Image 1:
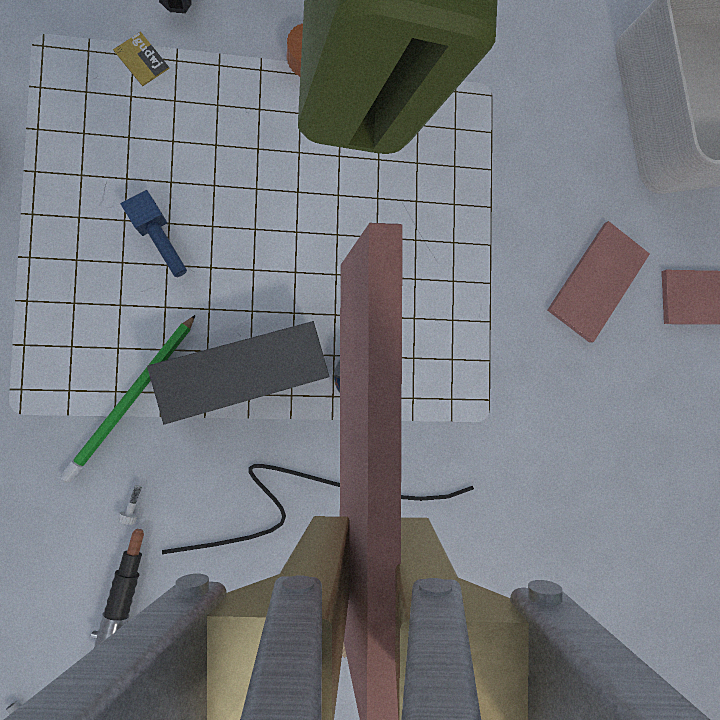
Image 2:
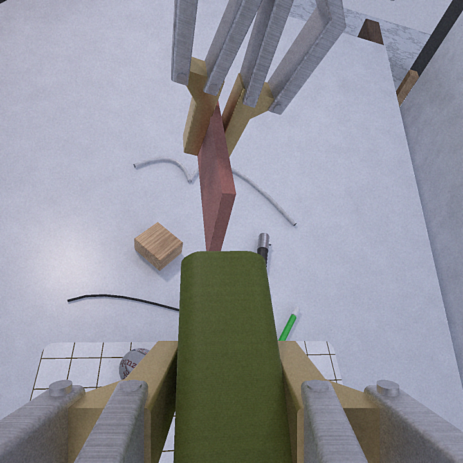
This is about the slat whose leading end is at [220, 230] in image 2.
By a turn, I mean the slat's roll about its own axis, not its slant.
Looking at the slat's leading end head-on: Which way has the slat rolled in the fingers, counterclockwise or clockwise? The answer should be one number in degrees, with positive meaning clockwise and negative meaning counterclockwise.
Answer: -10

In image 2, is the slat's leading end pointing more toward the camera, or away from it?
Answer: Toward

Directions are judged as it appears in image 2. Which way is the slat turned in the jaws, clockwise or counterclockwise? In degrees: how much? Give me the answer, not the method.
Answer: 10 degrees counterclockwise

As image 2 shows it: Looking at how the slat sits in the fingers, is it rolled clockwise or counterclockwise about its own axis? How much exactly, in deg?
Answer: 10 degrees counterclockwise
